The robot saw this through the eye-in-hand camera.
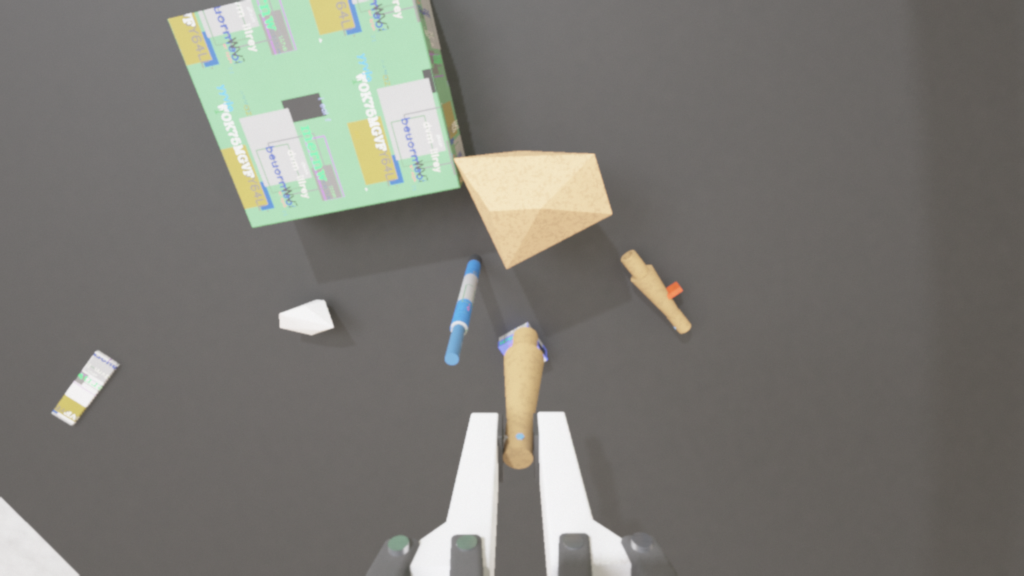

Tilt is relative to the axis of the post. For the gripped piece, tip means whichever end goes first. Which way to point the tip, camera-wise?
Away from the camera.

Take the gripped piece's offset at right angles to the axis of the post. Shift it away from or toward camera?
Away

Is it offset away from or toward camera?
Toward

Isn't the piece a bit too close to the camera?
Yes

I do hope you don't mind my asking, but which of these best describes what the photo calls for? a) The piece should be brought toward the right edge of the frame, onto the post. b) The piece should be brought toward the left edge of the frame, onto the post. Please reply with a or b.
b
